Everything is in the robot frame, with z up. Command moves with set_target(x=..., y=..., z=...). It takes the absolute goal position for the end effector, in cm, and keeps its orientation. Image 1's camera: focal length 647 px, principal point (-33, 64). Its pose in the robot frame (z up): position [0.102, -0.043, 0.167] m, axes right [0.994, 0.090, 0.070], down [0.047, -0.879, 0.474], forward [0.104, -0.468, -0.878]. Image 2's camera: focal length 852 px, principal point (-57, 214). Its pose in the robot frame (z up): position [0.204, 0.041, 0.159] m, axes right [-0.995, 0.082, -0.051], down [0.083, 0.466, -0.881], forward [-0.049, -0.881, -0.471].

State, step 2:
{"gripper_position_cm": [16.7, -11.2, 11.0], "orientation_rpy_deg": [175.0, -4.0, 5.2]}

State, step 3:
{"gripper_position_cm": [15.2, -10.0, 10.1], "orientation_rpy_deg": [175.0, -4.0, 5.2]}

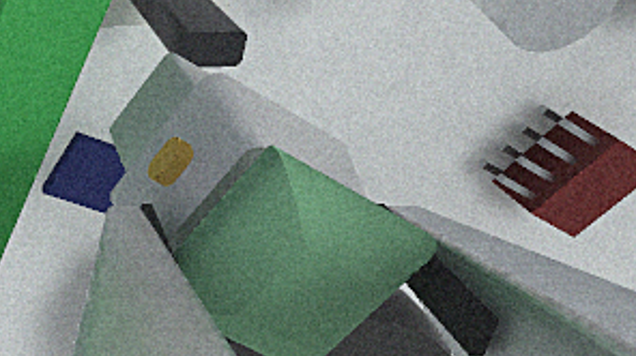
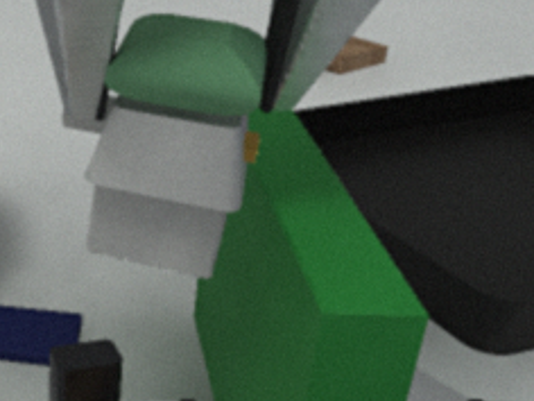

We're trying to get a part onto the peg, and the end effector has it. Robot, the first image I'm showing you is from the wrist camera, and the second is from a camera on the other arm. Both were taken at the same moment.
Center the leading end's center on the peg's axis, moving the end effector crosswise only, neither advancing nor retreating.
set_target(x=16.6, y=-9.7, z=10.1)
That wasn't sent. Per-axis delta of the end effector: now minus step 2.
[-1.5, 1.2, -0.9]
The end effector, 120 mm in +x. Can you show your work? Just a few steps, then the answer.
Now at [15.2, -10.0, 10.1]
Move by [12.0, 0.0, 0.0]
x: 15.2 + 12.0 = 27.2
y: -10.0 + 0.0 = -10.0
z: 10.1 + 0.0 = 10.1
=> set_target(x=27.2, y=-10.0, z=10.1)
